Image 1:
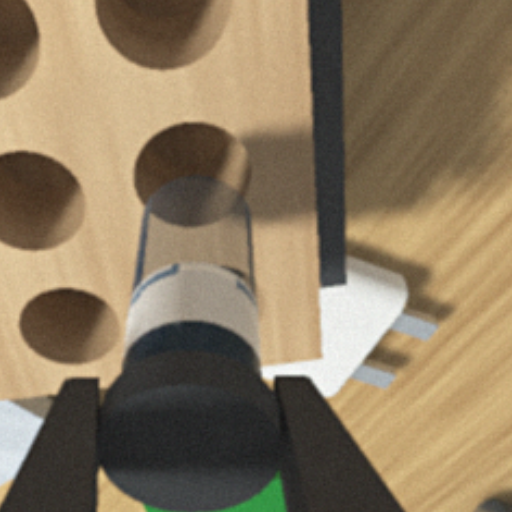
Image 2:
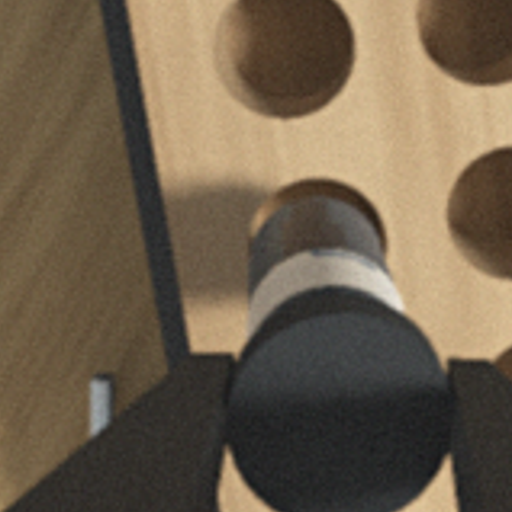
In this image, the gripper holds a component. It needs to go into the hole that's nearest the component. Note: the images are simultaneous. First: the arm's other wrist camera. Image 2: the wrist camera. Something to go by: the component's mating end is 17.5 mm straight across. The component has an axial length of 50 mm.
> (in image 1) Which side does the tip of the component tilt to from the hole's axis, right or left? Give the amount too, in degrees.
right, 3 degrees
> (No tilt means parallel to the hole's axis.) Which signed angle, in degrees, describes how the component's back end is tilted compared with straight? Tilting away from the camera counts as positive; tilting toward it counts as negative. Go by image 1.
-3°
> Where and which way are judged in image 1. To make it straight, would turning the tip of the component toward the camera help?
Yes
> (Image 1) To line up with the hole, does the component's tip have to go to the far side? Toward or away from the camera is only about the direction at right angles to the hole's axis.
no
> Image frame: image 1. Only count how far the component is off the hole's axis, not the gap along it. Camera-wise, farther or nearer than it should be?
Farther
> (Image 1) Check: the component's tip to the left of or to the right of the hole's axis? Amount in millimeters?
right, 0.2 mm
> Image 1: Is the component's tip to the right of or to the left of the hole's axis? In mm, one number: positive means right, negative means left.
+0.2
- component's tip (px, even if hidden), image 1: (196, 223)
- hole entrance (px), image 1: (192, 177)
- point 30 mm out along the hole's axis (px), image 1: (199, 287)
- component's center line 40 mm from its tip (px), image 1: (190, 394)
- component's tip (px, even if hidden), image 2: (315, 259)
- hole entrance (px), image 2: (317, 245)
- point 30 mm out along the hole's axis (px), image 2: (316, 309)
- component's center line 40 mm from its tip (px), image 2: (334, 380)
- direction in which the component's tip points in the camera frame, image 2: [-0.09, -0.16, 0.98]
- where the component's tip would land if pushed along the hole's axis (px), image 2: (315, 237)
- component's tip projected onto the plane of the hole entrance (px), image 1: (193, 183)
